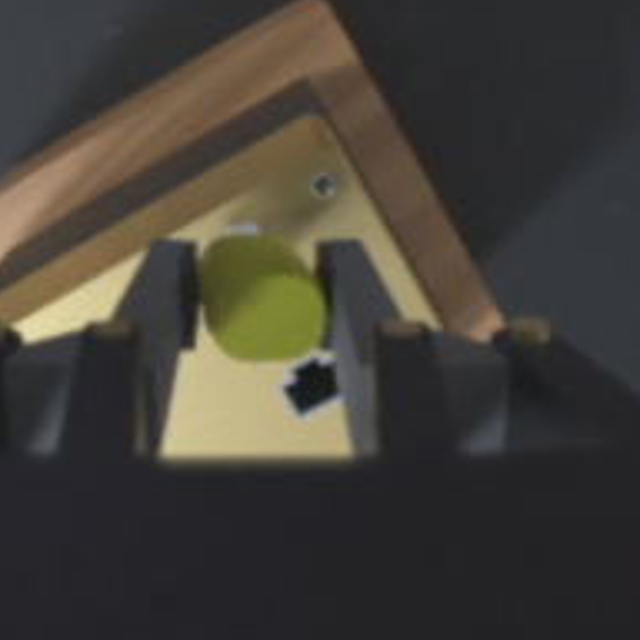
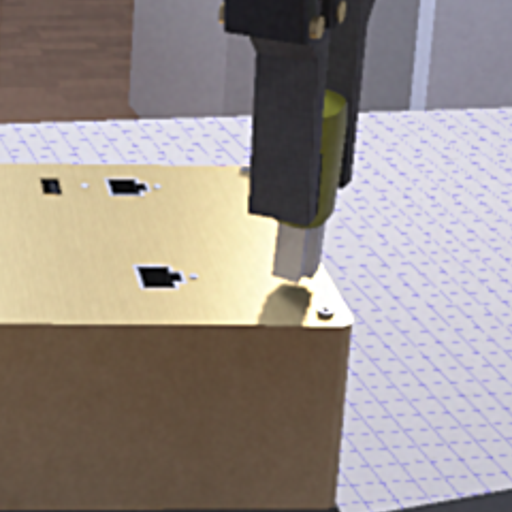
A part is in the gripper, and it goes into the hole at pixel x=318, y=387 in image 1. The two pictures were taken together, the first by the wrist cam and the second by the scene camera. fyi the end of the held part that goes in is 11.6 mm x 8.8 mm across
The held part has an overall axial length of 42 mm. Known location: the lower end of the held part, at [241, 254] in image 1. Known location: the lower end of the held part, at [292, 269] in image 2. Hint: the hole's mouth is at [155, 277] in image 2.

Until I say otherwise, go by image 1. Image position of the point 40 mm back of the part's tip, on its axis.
[266, 315]

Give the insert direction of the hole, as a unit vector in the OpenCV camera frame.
[0.00, -0.26, 0.97]

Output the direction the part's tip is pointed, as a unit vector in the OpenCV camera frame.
[-0.10, -0.19, 0.98]

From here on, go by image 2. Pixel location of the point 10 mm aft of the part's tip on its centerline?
[297, 231]

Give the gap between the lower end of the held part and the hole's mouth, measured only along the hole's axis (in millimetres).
3 mm

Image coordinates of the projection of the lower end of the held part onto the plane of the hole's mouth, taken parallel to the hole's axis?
[291, 280]

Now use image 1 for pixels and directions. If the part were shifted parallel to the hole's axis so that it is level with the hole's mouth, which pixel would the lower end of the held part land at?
[241, 250]

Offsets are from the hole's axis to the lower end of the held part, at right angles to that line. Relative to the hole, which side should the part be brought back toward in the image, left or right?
Right

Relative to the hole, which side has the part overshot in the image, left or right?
Left

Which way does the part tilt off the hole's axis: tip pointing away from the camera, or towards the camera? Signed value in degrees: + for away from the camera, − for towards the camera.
4

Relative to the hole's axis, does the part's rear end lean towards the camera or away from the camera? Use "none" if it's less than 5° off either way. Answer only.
none

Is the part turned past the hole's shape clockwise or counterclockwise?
clockwise

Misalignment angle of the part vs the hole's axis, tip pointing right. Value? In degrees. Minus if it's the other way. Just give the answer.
-6

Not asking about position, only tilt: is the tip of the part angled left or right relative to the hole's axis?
Left

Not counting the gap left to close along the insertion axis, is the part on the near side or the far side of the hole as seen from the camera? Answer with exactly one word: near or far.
near

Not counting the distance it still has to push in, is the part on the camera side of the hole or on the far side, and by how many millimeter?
On the camera side, 29 mm.

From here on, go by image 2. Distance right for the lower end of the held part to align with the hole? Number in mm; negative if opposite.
-31

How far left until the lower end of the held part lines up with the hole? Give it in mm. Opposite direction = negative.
31
